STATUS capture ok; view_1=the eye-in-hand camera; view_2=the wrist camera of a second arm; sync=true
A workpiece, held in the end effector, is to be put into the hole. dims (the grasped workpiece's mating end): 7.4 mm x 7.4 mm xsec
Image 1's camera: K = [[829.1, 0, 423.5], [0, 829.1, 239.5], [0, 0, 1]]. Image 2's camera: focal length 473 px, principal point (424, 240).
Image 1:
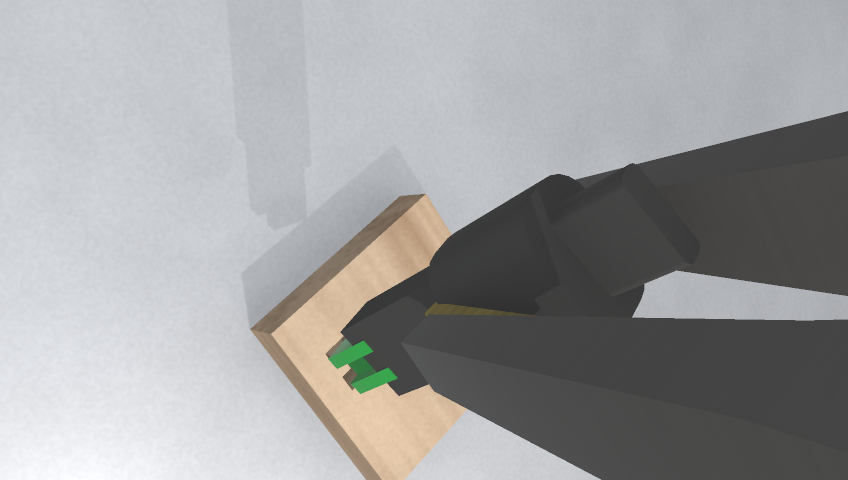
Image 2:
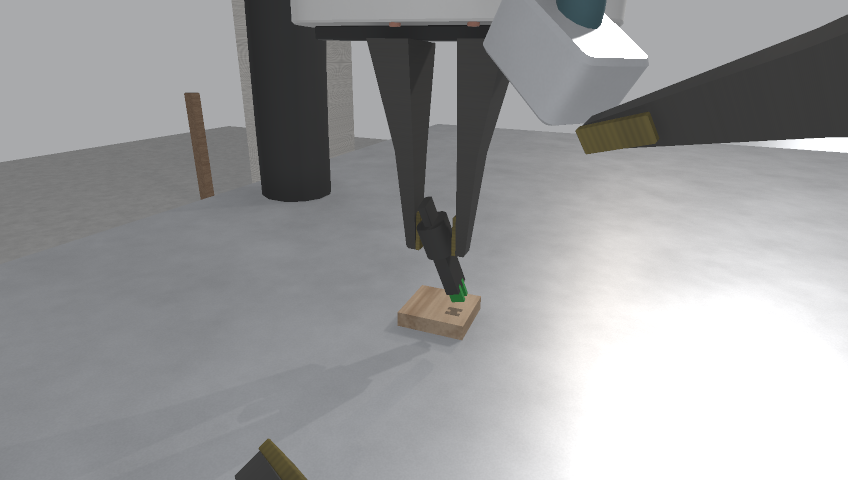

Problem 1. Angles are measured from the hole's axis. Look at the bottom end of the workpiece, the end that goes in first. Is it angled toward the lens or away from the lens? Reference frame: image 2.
away

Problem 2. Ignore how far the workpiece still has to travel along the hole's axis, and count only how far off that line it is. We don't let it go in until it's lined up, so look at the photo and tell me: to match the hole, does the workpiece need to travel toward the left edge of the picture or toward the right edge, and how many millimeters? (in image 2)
Toward the left edge, 3 mm

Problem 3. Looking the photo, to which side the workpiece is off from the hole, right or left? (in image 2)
Right

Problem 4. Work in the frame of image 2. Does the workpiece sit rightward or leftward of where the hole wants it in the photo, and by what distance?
Rightward, 3 mm

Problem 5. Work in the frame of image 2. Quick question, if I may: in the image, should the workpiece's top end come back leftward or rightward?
It should come back 19° rightward.

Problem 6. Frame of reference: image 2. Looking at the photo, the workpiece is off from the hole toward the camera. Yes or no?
Yes
